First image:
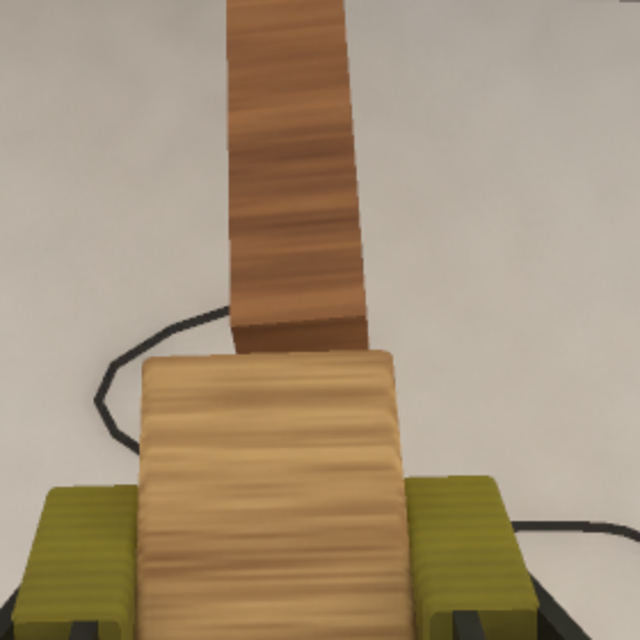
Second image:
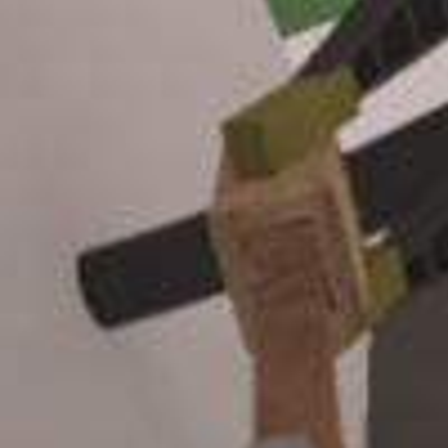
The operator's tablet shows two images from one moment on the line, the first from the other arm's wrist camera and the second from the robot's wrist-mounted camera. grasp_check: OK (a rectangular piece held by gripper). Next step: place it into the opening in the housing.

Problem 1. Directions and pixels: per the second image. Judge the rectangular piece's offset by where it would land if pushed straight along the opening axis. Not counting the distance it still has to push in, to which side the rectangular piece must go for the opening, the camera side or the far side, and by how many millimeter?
To the far side, 3.8 mm.
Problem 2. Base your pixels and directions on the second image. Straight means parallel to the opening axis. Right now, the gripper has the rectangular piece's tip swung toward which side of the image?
Left
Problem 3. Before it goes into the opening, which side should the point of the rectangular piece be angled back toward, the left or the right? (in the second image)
It should be angled back toward the right.
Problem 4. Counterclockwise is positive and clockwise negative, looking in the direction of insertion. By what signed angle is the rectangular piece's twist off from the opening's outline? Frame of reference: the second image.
-5°
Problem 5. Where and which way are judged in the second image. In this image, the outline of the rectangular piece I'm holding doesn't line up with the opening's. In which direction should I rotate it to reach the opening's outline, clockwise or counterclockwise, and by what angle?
Counterclockwise, 5°.
